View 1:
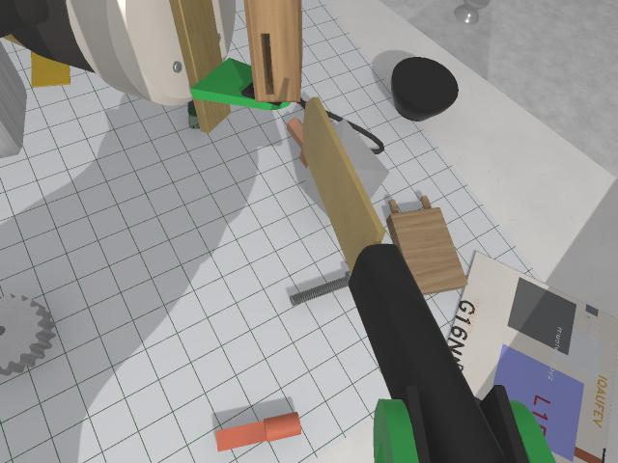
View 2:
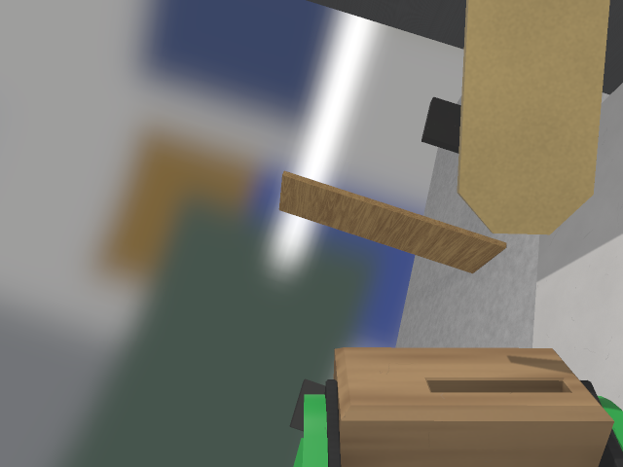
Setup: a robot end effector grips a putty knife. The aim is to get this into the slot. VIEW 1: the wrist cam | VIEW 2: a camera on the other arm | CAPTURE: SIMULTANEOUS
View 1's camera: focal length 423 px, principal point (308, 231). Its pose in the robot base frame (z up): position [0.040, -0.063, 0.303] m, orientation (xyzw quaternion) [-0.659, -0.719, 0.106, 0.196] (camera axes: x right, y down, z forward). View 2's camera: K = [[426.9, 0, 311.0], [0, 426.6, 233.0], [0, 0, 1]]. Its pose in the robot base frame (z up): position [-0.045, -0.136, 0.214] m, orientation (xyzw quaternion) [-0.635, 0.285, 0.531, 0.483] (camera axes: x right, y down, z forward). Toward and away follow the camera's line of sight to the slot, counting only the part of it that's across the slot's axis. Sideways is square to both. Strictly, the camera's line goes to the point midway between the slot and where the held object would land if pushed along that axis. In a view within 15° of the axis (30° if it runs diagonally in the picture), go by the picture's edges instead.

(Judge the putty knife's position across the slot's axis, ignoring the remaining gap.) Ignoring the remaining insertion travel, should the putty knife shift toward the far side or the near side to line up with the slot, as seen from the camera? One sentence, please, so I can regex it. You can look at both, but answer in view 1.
It should shift toward the near side.
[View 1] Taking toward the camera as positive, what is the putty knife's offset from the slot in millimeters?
-4.5 mm
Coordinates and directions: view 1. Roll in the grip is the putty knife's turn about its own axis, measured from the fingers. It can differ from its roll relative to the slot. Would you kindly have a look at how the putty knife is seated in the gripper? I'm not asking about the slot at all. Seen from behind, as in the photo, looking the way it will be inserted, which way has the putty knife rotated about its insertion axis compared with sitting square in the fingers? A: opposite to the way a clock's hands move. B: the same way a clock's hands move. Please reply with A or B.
B
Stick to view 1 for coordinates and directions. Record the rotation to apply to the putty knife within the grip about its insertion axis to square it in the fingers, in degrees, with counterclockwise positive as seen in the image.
+7°
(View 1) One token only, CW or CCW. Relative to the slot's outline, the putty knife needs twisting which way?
CCW
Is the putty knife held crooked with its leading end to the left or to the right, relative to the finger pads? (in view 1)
left
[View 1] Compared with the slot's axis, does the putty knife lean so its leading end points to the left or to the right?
left
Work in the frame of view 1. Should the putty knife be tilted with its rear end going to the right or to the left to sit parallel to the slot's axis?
left
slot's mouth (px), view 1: (267, 66)
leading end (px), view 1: (305, 115)
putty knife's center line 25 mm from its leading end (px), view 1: (323, 156)
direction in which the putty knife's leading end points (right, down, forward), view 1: [-0.25, -0.74, 0.62]
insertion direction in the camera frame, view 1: [0.01, -0.76, 0.65]
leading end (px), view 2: (520, 233)
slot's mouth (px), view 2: (498, 384)
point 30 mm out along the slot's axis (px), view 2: (531, 236)
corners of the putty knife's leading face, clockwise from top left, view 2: (491, 232), (547, 234), (550, 234), (493, 233)
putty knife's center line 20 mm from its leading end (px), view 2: (527, 131)
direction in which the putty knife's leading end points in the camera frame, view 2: [-0.01, 0.99, 0.11]
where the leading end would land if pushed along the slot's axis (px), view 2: (499, 334)
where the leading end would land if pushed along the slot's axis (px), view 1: (306, 81)
